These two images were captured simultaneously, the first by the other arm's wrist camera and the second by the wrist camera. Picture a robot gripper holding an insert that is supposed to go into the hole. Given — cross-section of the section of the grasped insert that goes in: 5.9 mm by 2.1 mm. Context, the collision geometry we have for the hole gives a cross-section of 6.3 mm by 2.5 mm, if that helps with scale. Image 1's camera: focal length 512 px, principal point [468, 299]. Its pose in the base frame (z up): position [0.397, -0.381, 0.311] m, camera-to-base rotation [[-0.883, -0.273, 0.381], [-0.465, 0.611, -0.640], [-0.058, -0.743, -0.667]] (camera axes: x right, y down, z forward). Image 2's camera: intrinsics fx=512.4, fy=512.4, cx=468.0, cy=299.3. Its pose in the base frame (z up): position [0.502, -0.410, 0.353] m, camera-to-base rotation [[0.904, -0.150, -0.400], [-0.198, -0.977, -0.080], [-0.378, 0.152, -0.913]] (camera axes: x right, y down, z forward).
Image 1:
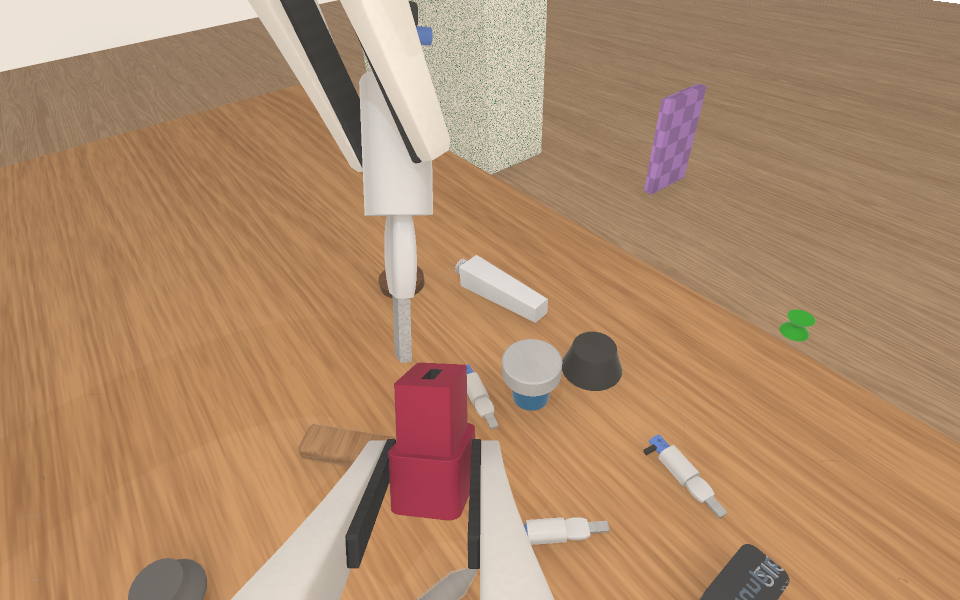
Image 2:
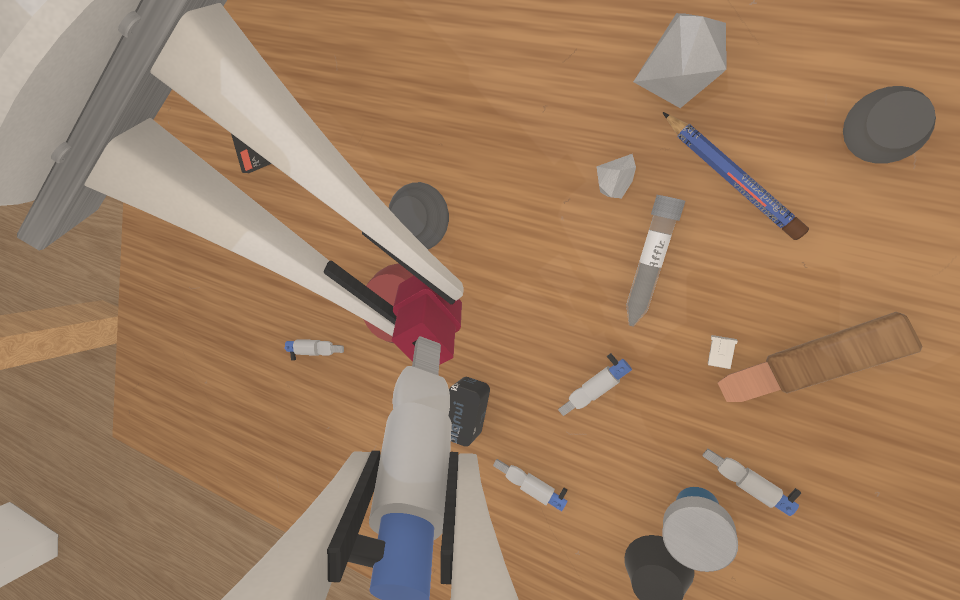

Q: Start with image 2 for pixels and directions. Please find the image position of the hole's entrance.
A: [422, 348]
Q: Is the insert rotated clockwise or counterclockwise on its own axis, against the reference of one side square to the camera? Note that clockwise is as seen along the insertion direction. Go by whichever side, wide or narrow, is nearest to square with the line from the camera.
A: Clockwise
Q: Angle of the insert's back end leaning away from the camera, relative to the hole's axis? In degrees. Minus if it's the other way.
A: 1
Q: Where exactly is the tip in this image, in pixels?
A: [428, 342]
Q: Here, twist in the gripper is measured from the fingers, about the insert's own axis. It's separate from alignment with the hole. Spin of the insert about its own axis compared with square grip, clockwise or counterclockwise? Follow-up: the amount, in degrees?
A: 25 degrees clockwise
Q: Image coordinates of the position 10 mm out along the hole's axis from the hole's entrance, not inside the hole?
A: [419, 375]
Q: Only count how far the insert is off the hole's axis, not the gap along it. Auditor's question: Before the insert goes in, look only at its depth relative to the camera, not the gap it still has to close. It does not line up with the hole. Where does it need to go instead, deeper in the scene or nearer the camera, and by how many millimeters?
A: Deeper in the scene, 5.4 mm
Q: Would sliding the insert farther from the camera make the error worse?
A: No
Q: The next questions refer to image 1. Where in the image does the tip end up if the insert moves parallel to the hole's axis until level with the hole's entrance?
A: [403, 377]
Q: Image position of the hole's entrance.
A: [432, 374]
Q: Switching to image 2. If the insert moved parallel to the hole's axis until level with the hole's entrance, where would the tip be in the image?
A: [429, 333]
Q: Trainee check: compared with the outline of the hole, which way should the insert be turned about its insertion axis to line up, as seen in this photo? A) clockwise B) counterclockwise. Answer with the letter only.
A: A
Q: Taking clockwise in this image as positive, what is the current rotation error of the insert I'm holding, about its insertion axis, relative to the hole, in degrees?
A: -30°
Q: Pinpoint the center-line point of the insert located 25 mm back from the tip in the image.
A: [419, 420]
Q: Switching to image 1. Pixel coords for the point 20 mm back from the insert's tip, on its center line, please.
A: [399, 248]
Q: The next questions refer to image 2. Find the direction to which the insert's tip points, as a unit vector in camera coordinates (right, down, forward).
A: [0.01, -0.59, 0.81]
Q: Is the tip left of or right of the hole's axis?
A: Right
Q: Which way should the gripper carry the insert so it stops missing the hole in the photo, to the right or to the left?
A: It should carry it to the left.
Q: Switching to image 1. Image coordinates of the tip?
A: [403, 358]
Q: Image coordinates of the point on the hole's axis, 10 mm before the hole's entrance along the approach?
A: [430, 321]
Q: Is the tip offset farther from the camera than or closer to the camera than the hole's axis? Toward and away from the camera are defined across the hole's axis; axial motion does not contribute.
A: Closer
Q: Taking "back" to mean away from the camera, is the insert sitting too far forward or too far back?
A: too far forward
